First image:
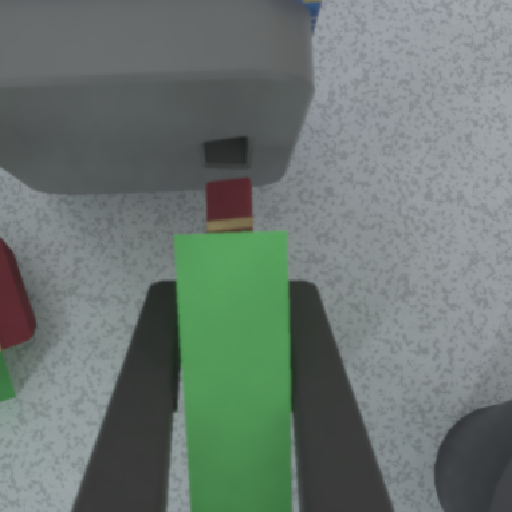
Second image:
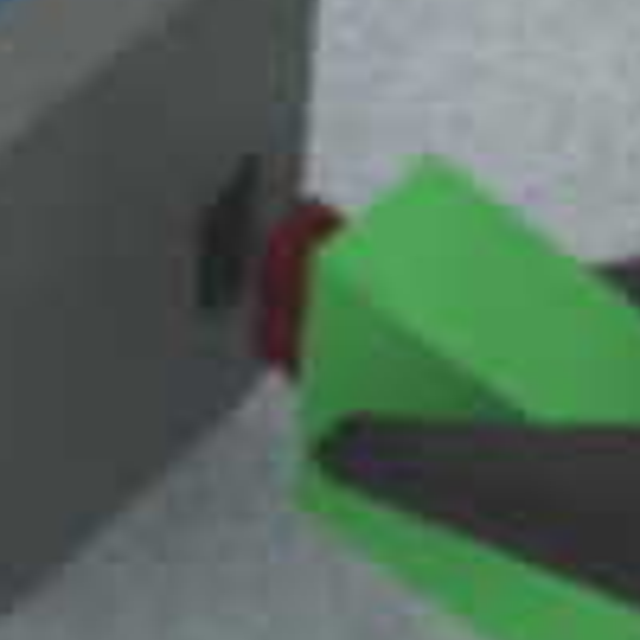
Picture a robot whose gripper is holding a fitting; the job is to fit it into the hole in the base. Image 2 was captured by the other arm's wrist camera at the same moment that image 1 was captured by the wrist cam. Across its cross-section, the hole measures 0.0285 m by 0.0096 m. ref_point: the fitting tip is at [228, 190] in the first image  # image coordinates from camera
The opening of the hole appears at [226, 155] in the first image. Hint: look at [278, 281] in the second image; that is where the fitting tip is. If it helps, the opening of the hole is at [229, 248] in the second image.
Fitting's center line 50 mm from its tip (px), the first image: [237, 428]
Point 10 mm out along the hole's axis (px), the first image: [228, 200]
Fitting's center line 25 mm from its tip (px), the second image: [437, 398]
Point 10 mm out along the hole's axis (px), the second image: [290, 292]
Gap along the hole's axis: 7.9 mm
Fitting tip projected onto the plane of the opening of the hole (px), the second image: [230, 247]
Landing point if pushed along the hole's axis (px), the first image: [226, 155]
